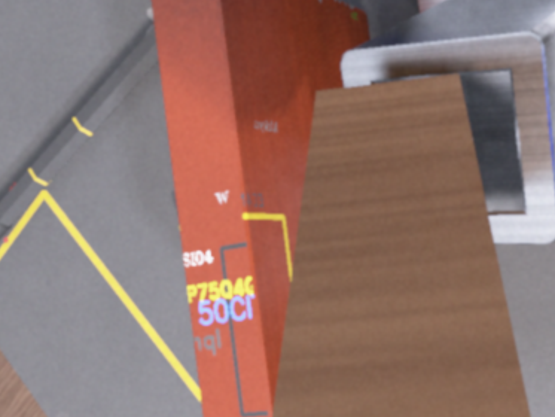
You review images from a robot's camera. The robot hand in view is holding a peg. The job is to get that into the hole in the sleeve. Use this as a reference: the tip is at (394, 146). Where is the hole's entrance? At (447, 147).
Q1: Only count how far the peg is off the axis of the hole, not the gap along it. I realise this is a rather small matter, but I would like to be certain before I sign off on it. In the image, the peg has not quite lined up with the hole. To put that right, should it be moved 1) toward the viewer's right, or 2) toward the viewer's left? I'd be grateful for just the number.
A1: 1

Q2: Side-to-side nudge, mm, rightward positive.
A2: 7.9 mm

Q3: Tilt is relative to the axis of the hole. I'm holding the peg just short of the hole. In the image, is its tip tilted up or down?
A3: Up

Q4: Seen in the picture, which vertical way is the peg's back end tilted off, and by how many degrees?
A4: Down, 4.0°

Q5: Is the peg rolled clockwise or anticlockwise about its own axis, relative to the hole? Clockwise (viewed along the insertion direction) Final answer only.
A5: Clockwise

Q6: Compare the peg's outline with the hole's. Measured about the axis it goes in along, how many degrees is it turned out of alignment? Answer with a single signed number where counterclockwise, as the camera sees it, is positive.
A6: -4.2 degrees

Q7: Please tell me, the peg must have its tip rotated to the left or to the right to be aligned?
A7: To the right.

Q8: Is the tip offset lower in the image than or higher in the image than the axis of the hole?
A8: Higher

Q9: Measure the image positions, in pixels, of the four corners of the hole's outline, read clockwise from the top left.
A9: (373, 83), (508, 71), (523, 211), (393, 214)

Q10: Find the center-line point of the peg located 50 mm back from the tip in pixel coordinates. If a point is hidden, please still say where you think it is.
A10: (399, 282)

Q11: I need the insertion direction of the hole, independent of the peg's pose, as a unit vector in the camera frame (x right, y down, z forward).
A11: [0.47, -0.40, 0.79]

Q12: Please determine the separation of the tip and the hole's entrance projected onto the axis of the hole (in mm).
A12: 7.5 mm

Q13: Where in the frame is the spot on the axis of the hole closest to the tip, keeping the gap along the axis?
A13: (434, 159)

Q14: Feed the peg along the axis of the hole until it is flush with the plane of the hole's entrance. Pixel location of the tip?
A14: (408, 135)
